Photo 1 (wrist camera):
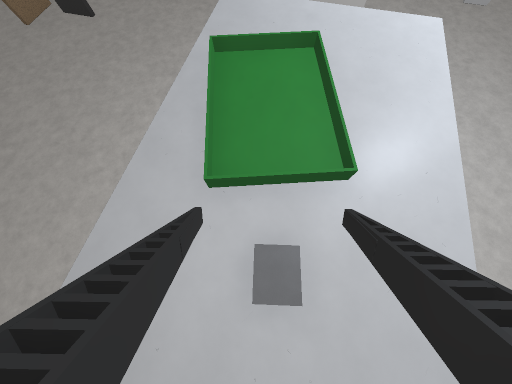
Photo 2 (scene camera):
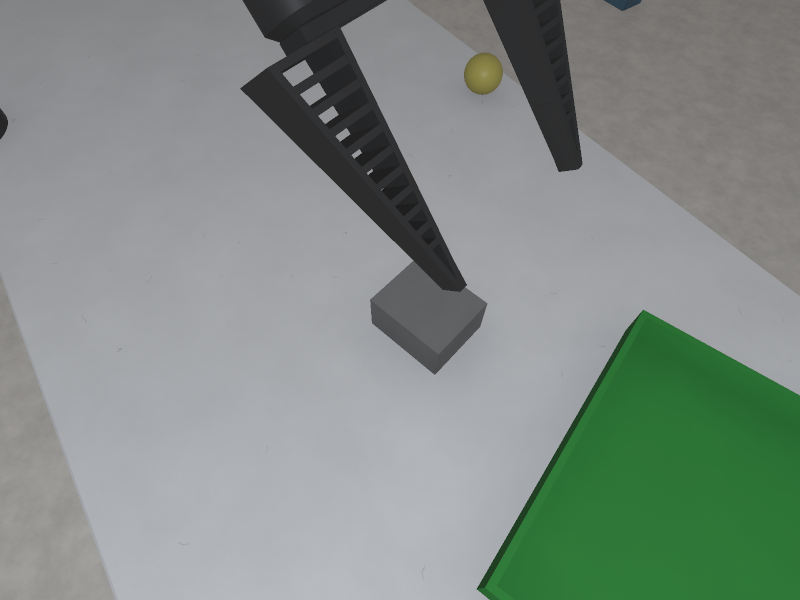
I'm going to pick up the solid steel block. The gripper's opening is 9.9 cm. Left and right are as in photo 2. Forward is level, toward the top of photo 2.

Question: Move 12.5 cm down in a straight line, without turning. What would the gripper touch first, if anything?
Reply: Nothing
